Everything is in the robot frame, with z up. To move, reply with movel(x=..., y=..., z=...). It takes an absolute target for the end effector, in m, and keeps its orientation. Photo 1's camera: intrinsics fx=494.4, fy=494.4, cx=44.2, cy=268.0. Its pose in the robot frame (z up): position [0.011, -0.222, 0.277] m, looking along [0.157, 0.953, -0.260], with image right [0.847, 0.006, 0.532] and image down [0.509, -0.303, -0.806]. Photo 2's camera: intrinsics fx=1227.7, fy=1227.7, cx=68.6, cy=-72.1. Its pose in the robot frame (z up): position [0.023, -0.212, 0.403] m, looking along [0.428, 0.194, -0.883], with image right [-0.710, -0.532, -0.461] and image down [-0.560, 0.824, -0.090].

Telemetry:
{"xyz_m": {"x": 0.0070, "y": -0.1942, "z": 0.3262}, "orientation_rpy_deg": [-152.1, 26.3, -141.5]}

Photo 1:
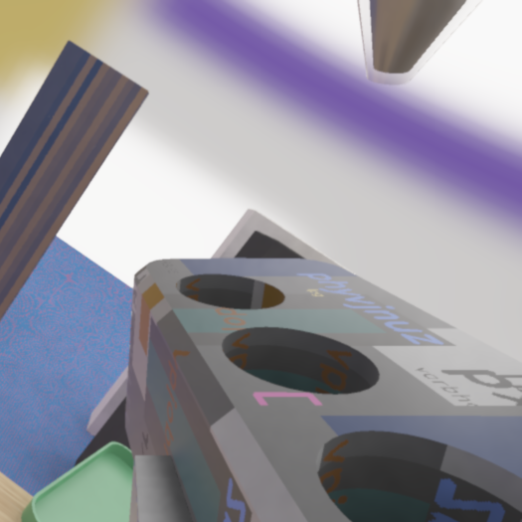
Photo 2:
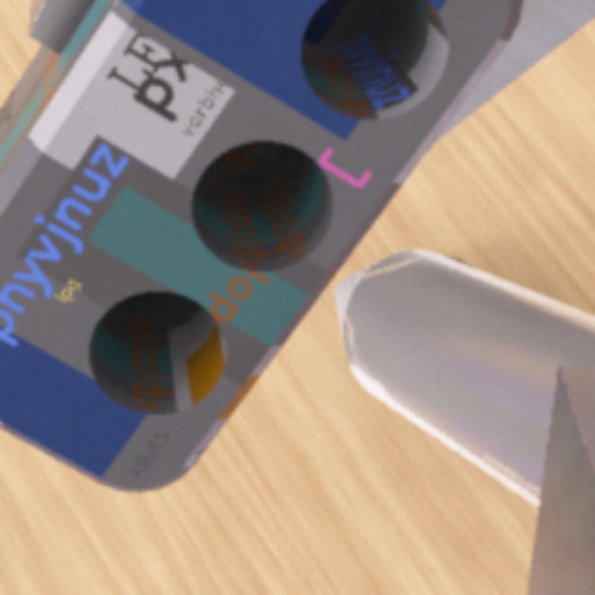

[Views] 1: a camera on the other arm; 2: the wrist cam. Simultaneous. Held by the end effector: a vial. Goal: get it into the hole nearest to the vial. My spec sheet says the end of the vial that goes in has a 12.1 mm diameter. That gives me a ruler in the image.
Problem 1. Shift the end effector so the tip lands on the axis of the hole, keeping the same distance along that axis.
movel(x=0.0071, y=-0.1877, z=0.3262)
